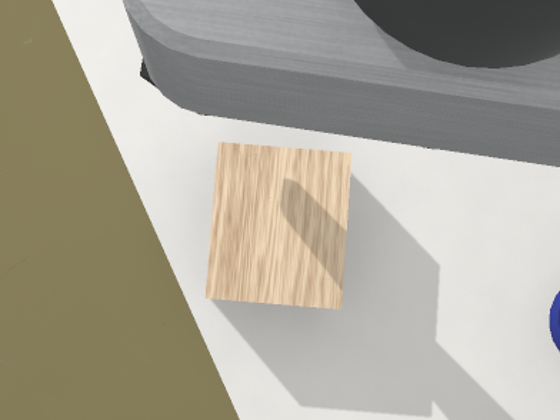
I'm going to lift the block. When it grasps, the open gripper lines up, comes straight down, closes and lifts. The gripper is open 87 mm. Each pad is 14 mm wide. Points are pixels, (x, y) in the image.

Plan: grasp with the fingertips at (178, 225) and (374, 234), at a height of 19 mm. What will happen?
It's held firmly, and lifts cleanly.
